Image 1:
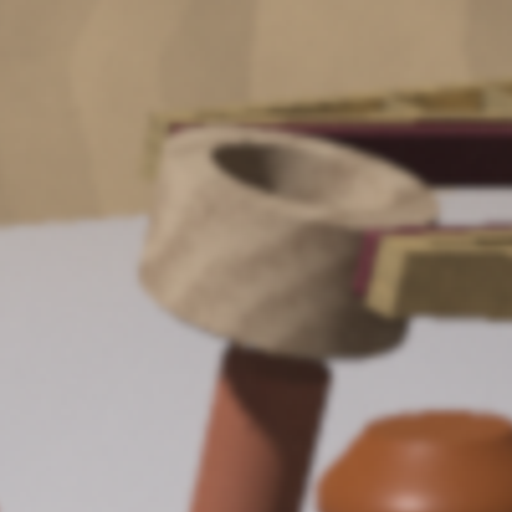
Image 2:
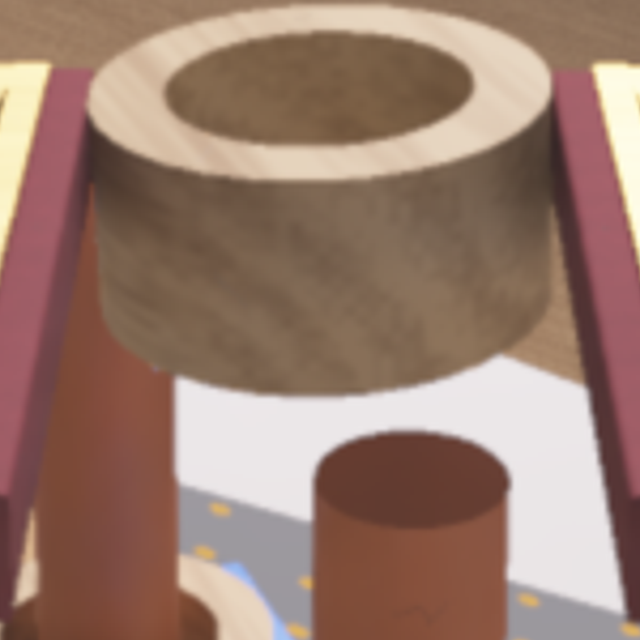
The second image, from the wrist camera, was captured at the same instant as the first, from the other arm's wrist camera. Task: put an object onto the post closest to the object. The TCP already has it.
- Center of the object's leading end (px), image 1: [272, 306]
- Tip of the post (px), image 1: [278, 362]
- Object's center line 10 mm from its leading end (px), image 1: [301, 183]
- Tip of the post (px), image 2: [411, 477]
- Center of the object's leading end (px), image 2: [326, 294]
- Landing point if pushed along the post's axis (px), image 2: [326, 418]
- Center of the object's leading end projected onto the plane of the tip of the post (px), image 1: [255, 385]
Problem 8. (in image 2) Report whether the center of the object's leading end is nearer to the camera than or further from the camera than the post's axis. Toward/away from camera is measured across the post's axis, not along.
Further
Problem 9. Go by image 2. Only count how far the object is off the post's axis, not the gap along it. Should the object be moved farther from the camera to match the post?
No
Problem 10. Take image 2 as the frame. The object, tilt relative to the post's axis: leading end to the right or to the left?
Right
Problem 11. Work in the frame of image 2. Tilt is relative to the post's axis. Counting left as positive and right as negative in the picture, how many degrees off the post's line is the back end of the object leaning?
2°
